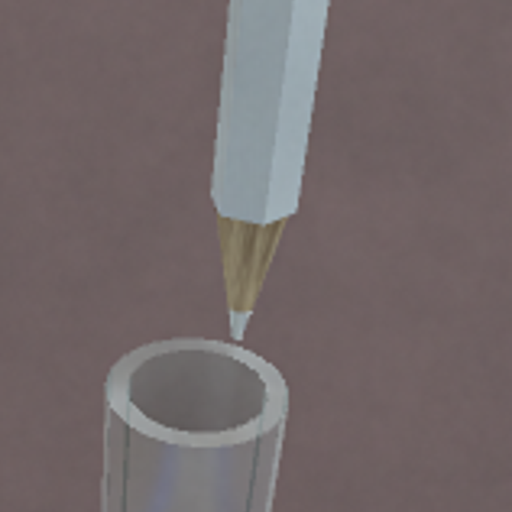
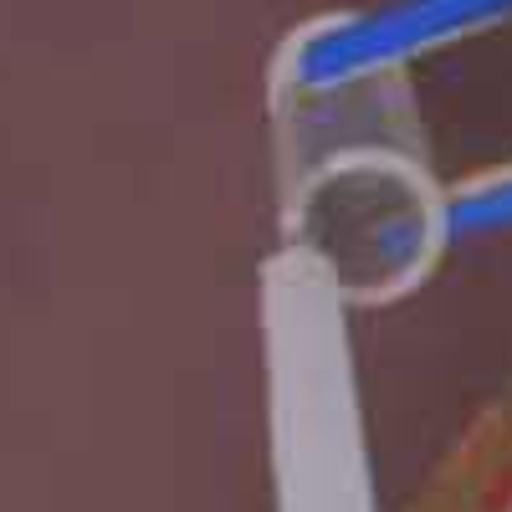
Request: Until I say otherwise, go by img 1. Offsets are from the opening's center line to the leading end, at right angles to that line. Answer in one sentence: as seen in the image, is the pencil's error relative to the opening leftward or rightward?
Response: Its error is rightward.
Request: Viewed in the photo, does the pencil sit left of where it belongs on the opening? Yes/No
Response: No
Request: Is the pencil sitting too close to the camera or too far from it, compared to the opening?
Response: Too far
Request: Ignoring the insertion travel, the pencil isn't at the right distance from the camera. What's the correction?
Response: Bring it closer to the camera.
